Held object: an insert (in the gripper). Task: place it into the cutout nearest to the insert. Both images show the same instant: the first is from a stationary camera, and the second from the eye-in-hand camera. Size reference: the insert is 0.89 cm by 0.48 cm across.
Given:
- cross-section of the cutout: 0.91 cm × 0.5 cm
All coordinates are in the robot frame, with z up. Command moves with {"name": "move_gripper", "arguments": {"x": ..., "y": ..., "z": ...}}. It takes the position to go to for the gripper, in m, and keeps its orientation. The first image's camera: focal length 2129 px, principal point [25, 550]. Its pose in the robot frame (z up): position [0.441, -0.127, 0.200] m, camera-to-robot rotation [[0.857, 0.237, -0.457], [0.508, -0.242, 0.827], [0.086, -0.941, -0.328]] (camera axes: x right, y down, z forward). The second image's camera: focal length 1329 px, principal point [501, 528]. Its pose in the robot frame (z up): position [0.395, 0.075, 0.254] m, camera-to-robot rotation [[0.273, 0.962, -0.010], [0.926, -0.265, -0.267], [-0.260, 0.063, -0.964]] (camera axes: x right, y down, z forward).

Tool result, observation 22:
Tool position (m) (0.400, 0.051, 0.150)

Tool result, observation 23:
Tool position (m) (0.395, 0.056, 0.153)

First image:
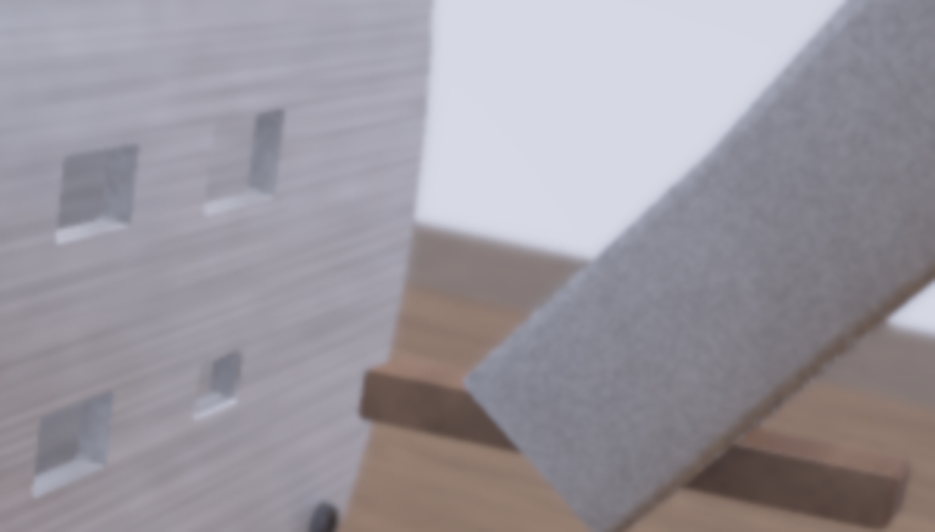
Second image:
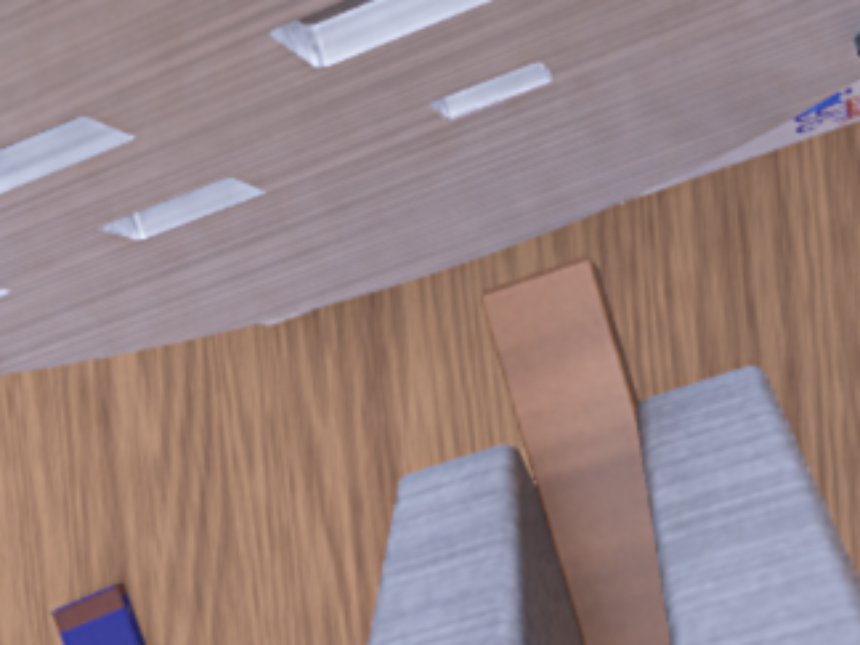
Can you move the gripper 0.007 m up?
{"name": "move_gripper", "arguments": {"x": 0.395, "y": 0.056, "z": 0.160}}

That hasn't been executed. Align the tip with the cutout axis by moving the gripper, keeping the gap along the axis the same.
{"name": "move_gripper", "arguments": {"x": 0.395, "y": 0.056, "z": 0.150}}

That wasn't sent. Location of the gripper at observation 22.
(0.400, 0.051, 0.150)
